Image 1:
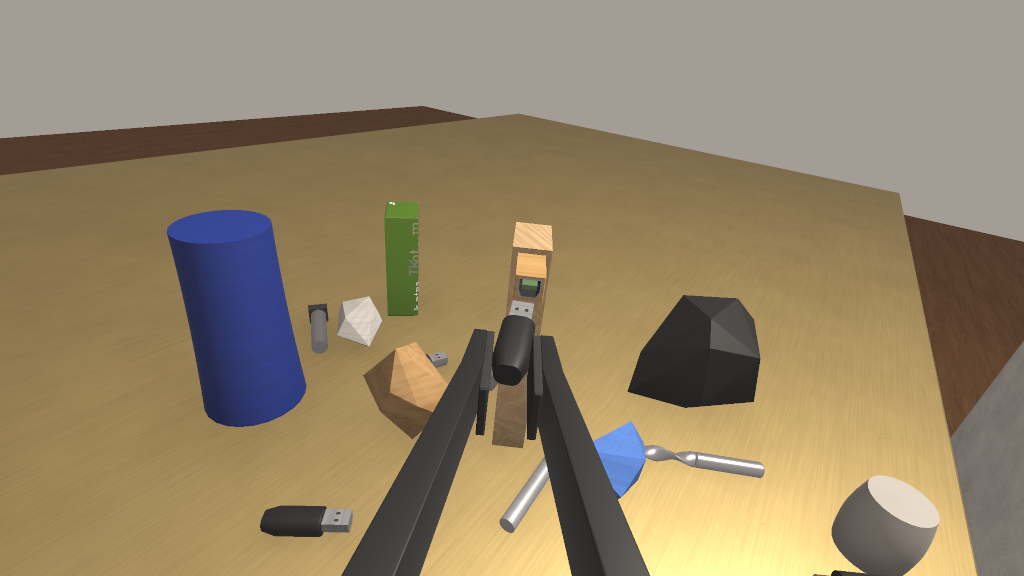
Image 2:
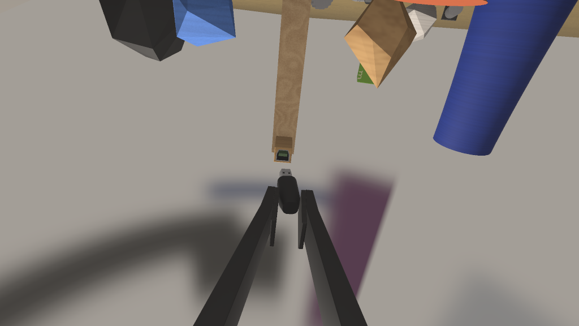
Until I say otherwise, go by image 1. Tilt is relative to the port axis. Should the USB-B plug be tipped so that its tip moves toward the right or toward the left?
Its tip should move toward the left.
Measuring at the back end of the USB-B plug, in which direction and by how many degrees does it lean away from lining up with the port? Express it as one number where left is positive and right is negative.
+5°
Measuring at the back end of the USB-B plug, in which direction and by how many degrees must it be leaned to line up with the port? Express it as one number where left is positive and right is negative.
-5°
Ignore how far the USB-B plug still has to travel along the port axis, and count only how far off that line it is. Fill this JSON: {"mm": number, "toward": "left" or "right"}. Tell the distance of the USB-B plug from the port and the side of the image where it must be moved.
{"mm": 2.2, "toward": "right"}
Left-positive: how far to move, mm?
-2.2 mm
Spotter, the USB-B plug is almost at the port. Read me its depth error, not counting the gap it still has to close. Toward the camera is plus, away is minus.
+2.6 mm
